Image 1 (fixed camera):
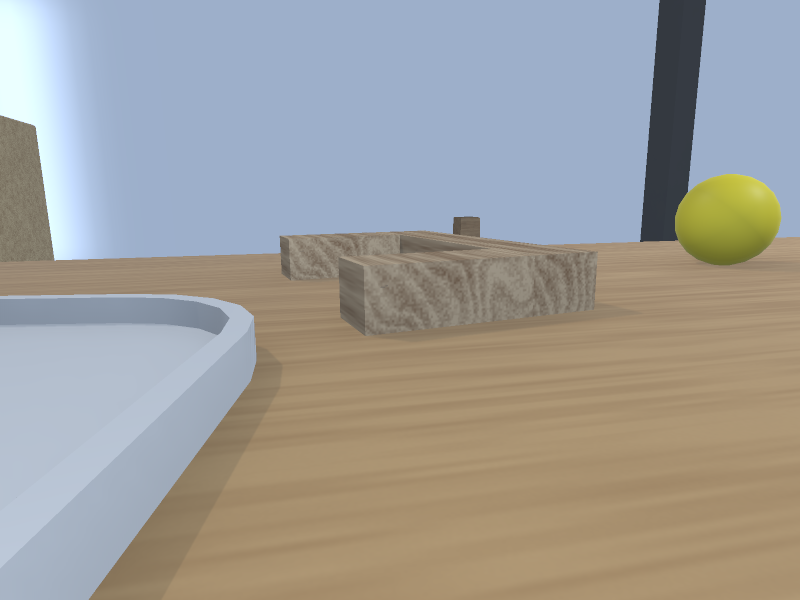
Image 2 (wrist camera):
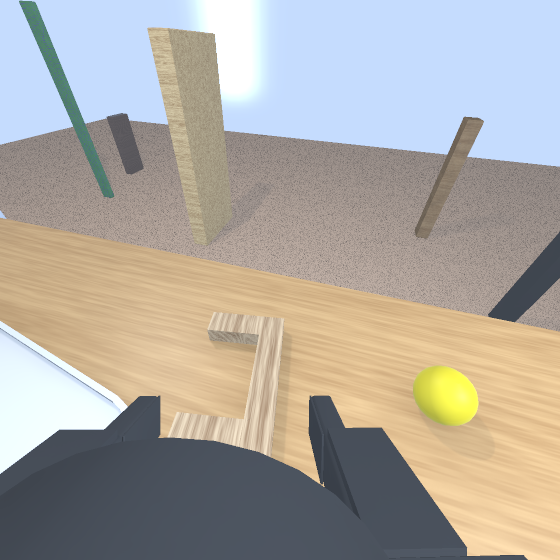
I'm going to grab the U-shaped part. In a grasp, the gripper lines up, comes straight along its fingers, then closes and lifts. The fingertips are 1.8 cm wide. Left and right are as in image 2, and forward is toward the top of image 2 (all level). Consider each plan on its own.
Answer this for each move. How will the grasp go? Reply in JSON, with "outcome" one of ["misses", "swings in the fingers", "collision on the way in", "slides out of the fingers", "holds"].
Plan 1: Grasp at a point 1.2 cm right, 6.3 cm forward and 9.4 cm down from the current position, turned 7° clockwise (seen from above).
{"outcome": "holds"}
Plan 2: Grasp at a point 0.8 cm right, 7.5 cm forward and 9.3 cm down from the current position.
{"outcome": "holds"}
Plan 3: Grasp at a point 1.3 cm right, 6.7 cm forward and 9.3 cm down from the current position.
{"outcome": "holds"}
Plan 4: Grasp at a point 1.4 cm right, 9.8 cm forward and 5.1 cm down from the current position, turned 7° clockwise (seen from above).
{"outcome": "misses"}
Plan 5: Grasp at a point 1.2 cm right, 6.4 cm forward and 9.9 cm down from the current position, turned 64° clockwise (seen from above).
{"outcome": "collision on the way in"}
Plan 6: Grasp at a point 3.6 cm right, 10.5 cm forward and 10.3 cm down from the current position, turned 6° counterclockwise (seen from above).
{"outcome": "collision on the way in"}
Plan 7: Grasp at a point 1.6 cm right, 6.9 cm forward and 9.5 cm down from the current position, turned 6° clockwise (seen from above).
{"outcome": "holds"}
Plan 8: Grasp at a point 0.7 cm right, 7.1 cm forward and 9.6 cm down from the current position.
{"outcome": "holds"}
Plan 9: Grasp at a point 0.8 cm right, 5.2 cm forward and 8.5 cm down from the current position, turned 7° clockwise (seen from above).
{"outcome": "holds"}
